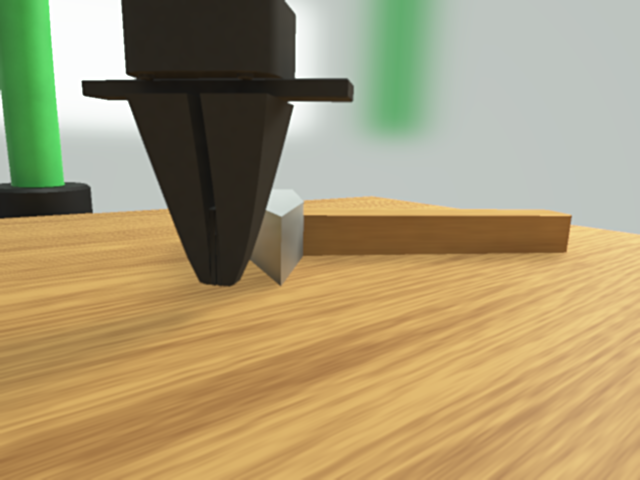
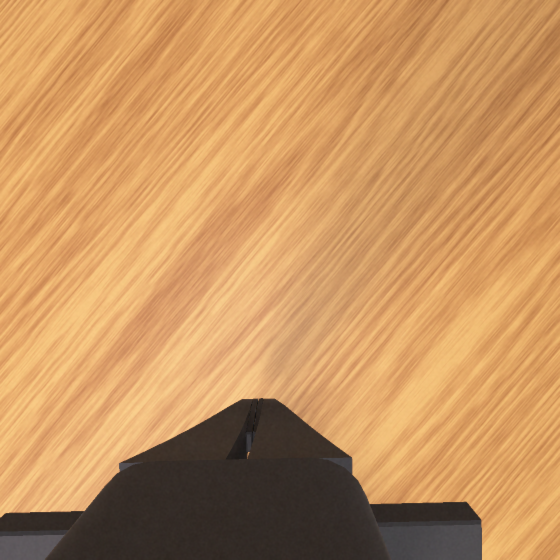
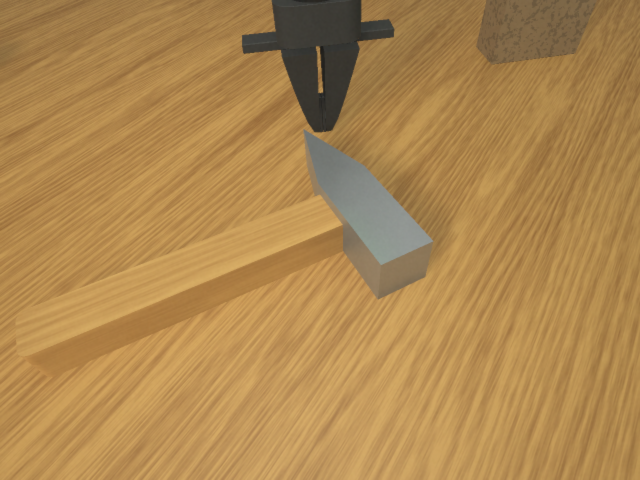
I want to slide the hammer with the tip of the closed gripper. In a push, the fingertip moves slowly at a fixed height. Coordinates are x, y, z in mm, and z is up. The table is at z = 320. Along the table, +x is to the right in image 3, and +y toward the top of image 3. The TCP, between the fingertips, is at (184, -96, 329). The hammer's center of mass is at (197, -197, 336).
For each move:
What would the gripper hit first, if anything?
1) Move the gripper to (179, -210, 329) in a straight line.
The hammer
